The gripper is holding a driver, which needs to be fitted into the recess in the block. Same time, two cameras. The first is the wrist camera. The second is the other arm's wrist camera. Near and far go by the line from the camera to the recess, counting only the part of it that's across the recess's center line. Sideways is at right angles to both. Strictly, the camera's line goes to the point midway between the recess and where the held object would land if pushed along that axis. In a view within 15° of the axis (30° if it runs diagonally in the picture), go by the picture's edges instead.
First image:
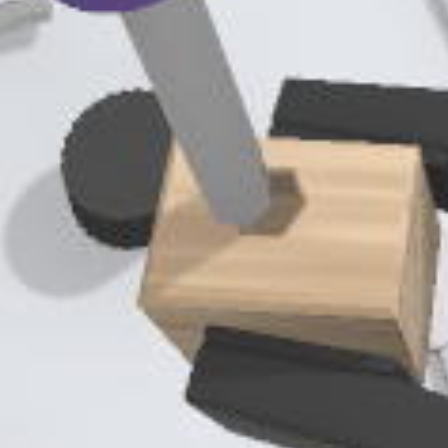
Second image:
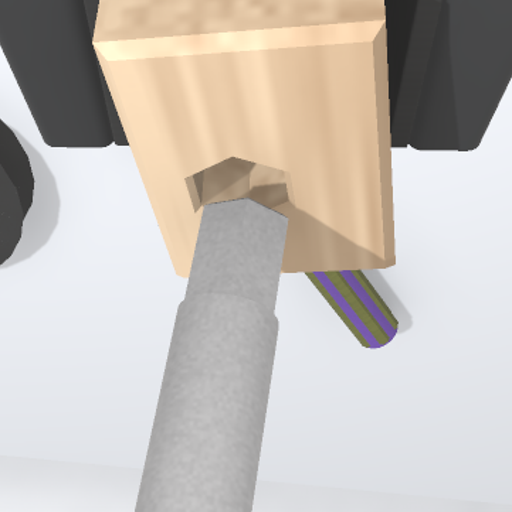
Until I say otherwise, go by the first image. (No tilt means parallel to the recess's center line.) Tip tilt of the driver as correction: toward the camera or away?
As correction, the tip should be tilted 7° away from the camera.
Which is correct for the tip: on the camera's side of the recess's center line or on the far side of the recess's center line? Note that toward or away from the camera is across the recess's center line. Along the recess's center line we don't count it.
Far side
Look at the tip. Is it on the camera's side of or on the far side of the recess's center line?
Far side
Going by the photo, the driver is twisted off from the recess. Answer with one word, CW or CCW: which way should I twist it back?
CCW
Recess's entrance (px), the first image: (267, 201)
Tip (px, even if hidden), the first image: (242, 199)
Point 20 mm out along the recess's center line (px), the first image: (239, 150)
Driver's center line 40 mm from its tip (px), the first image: (177, 43)
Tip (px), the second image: (245, 219)
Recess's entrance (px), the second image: (241, 193)
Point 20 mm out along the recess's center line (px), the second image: (232, 404)
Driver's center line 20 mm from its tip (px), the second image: (207, 430)
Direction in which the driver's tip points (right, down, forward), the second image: [0.15, -0.81, 0.57]
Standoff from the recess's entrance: 0.6 mm
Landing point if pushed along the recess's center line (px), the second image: (246, 214)
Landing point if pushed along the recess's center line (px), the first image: (243, 200)
